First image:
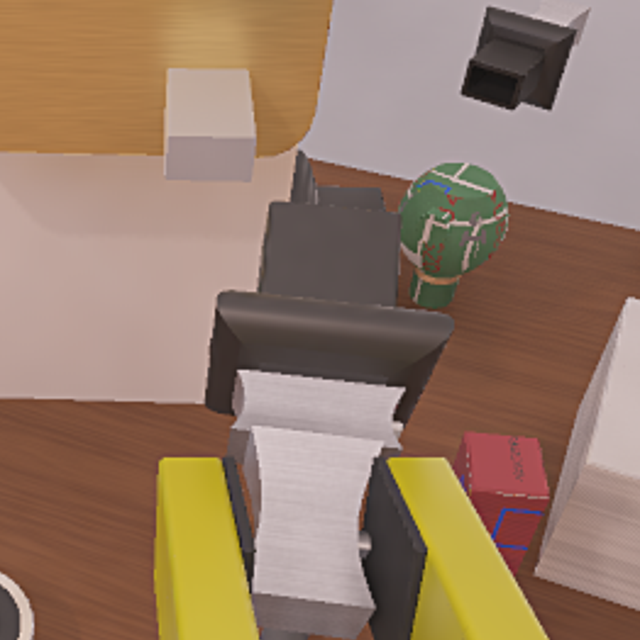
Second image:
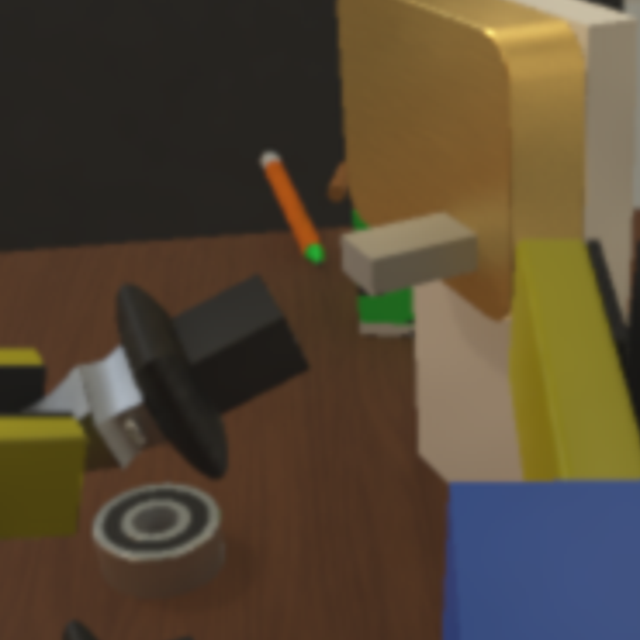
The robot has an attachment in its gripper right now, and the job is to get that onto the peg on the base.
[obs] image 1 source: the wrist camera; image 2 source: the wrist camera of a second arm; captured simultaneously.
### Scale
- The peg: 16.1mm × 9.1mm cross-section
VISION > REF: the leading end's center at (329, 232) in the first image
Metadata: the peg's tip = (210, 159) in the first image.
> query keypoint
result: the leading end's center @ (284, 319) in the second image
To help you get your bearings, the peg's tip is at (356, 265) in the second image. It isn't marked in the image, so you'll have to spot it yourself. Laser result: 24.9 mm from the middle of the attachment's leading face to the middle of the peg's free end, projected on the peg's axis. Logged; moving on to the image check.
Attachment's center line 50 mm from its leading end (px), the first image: (306, 502)
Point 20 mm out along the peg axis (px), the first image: (213, 220)
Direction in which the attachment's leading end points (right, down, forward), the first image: [0.16, -0.90, 0.40]
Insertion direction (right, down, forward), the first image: [0.05, -0.73, 0.68]
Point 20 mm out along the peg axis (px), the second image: (273, 285)
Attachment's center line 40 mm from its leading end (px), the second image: (110, 410)
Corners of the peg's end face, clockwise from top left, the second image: (340, 234), (371, 259), (373, 297), (343, 270)
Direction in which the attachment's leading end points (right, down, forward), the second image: [0.88, -0.46, 0.12]
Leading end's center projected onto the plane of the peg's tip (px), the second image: (394, 292)
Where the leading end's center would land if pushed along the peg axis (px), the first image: (315, 155)

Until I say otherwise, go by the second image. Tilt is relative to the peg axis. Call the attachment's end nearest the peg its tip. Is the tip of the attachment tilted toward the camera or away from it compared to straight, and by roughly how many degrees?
Toward the camera, 15°

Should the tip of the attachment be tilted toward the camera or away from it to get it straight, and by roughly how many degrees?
Away from the camera, 15°

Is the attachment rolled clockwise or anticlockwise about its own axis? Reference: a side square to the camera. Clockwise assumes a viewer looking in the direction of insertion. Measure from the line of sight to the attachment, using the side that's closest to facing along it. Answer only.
Clockwise

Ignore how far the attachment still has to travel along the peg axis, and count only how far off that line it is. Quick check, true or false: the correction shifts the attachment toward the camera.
False

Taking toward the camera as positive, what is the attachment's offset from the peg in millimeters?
18 mm

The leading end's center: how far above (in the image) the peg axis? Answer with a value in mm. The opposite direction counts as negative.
-8

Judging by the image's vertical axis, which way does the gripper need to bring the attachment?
Up

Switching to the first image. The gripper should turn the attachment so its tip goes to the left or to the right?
So the tip goes to the left.

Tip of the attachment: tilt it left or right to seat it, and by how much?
Left by 10°
